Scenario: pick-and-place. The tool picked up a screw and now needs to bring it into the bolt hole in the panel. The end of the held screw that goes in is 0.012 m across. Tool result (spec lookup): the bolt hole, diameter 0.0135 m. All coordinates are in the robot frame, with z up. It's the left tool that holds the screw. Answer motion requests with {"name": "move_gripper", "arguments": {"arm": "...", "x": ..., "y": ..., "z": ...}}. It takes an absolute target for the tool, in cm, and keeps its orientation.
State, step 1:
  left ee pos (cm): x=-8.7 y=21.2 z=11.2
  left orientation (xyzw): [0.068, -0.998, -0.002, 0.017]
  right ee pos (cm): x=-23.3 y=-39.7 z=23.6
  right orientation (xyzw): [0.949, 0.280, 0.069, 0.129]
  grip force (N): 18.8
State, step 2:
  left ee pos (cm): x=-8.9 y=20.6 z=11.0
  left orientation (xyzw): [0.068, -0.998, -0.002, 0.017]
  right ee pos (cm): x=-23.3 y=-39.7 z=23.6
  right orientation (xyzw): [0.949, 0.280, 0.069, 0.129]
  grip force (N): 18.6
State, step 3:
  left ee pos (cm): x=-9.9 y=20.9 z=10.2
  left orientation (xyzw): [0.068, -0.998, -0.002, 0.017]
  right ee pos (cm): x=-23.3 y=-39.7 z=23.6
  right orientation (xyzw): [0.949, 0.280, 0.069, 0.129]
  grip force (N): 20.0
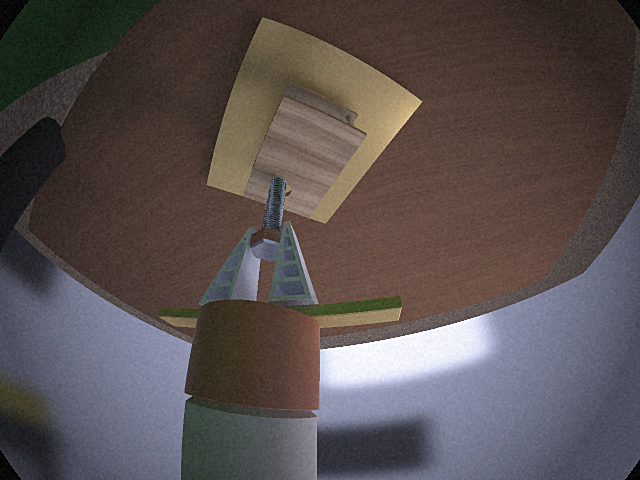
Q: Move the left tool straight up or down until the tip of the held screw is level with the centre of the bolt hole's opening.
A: {"name": "move_gripper", "arguments": {"arm": "left", "x": -9.9, "y": 20.9, "z": 10.0}}

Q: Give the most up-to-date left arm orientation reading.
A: [0.068, -0.998, -0.002, 0.017]

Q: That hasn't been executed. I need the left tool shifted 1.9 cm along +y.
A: {"name": "move_gripper", "arguments": {"arm": "left", "x": -9.9, "y": 22.8, "z": 10.2}}

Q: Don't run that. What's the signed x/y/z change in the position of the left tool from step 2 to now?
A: x=-1.0 y=0.3 z=-0.8
